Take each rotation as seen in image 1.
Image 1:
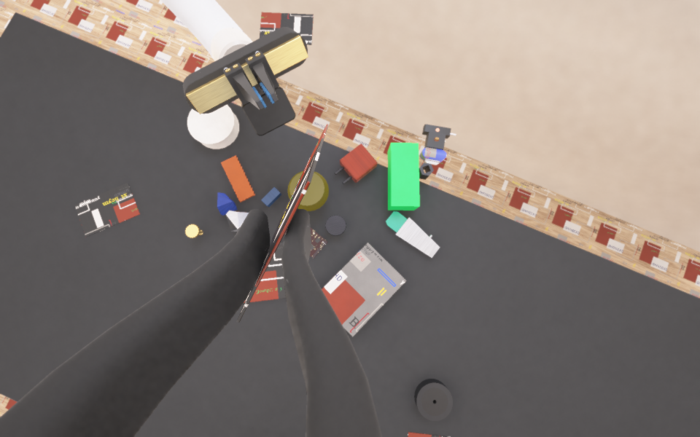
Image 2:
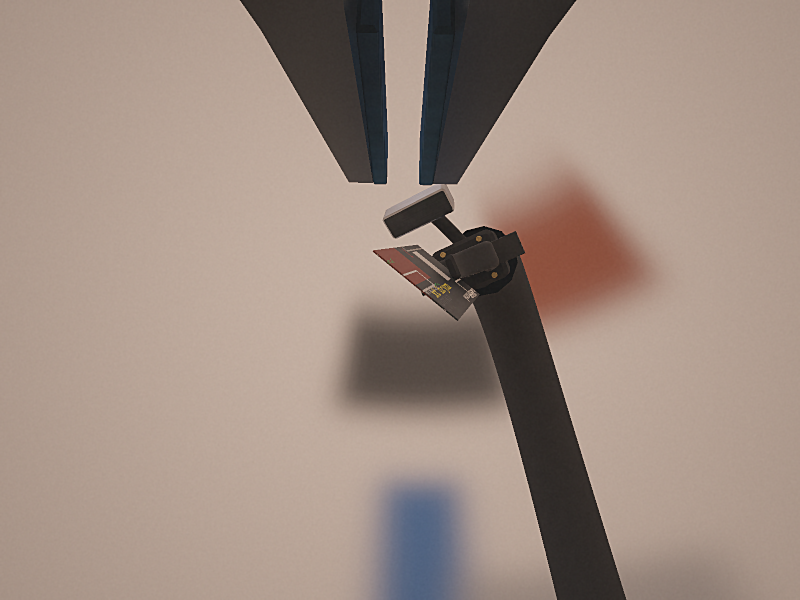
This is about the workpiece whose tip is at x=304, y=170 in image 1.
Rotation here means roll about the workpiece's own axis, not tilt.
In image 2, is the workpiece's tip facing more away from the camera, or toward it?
Toward
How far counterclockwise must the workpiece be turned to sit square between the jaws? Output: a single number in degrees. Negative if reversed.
28.2
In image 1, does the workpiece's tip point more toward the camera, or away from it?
Away
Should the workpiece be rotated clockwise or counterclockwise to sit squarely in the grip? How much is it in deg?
Counterclockwise, 28.2 deg
